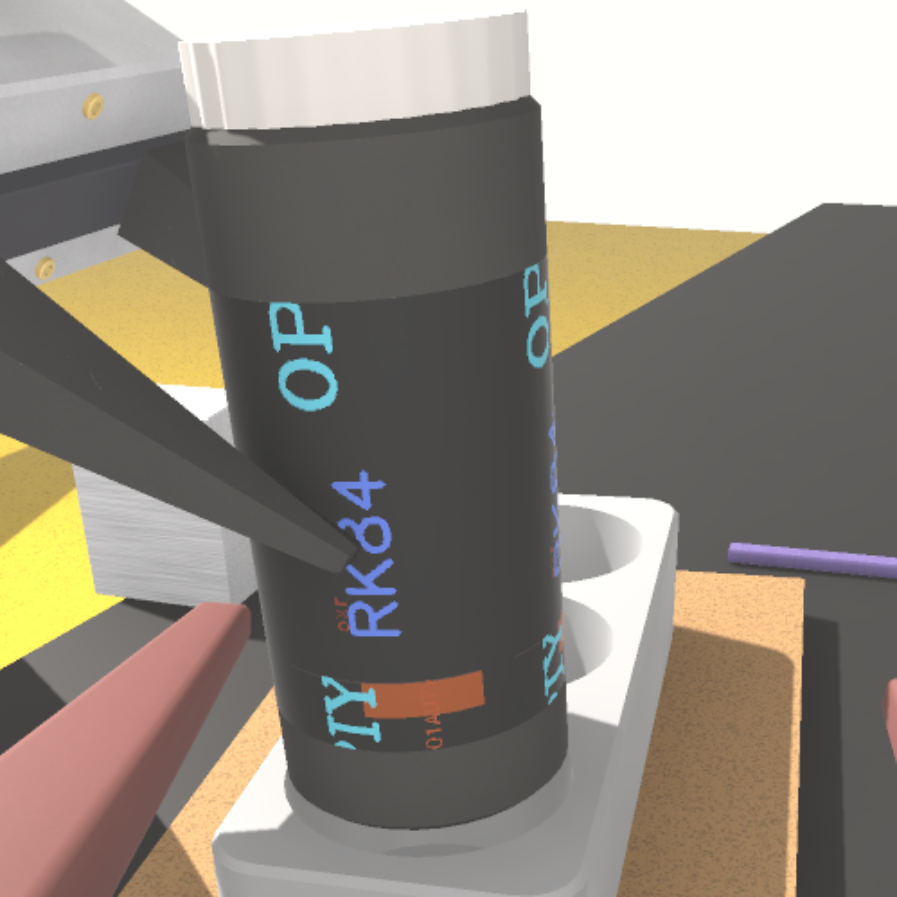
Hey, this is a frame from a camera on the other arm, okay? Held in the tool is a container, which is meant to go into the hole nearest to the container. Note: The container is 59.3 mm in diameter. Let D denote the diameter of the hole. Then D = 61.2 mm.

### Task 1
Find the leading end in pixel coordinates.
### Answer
(428, 755)

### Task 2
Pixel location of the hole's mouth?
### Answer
(428, 771)

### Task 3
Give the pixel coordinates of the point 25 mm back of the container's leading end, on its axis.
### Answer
(417, 650)

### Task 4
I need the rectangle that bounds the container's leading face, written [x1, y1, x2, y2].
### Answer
[298, 693, 558, 830]

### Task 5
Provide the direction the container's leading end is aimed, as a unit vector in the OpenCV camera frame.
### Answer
[0.08, 0.87, 0.48]

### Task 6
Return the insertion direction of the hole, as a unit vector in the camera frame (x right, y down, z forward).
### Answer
[0.03, 0.87, 0.49]

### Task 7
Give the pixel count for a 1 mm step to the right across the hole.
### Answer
4.7

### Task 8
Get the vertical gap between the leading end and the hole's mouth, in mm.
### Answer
3

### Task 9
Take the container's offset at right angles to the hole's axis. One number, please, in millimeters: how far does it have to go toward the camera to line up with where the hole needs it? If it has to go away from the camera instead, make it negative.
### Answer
+1 mm

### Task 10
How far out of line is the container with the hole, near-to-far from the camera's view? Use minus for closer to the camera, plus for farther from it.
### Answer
+1 mm

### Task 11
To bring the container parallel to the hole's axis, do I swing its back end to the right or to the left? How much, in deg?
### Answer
3° right

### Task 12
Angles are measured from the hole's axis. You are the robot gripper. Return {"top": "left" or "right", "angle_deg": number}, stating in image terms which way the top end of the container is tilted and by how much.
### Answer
{"top": "left", "angle_deg": 3}

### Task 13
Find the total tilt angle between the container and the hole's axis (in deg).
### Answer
3
